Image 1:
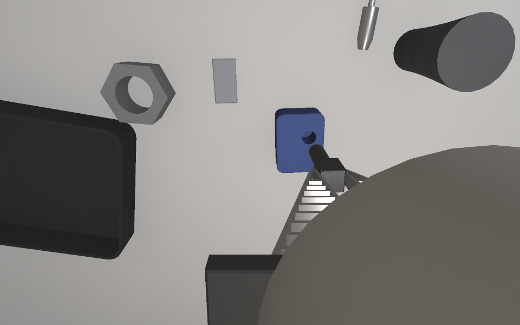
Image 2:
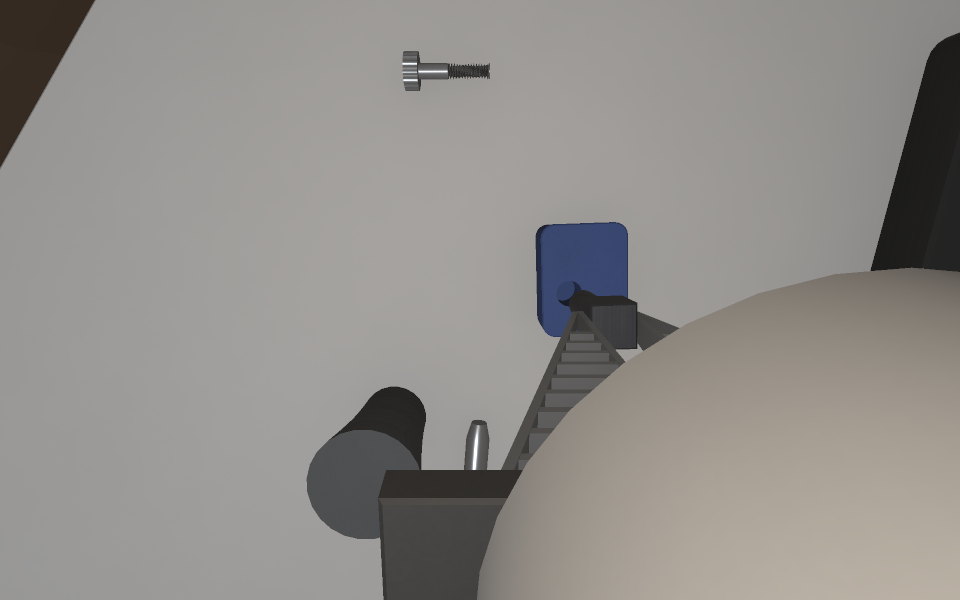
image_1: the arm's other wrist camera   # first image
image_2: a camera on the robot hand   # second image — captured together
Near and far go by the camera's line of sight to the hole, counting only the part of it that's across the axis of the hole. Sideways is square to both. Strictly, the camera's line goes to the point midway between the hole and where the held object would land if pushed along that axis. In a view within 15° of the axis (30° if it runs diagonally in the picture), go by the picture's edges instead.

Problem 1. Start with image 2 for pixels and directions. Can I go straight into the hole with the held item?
Yes. It's lined up and straight, so push it straight in.
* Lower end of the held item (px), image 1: (316, 151)
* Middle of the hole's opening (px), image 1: (309, 137)
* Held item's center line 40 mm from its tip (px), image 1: (331, 180)
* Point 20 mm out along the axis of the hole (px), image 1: (314, 147)
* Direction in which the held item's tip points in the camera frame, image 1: [0.00, -0.37, 0.93]
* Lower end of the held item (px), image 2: (583, 304)
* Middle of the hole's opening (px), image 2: (569, 293)
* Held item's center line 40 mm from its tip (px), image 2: (612, 326)
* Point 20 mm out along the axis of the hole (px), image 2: (578, 300)
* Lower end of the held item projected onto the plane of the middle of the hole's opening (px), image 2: (569, 293)
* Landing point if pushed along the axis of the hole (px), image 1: (309, 137)
